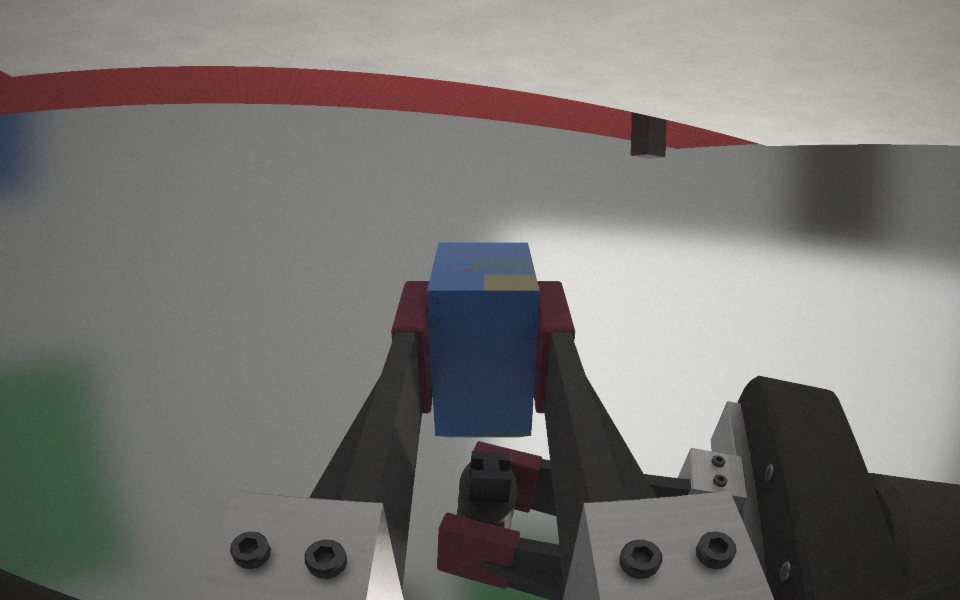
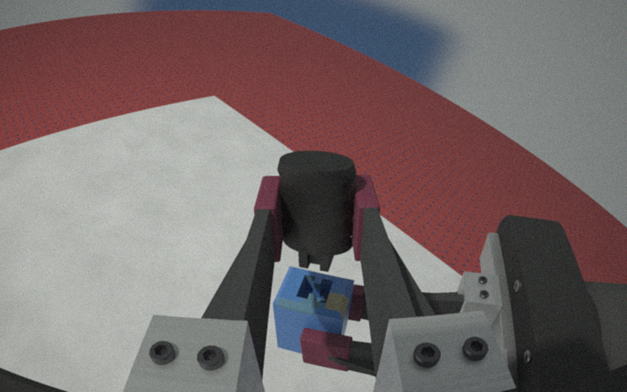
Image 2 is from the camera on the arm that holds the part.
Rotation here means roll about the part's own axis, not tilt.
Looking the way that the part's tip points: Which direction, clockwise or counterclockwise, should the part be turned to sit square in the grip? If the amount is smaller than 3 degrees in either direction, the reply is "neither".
counterclockwise

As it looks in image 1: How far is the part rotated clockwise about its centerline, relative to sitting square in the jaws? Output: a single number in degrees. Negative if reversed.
-15
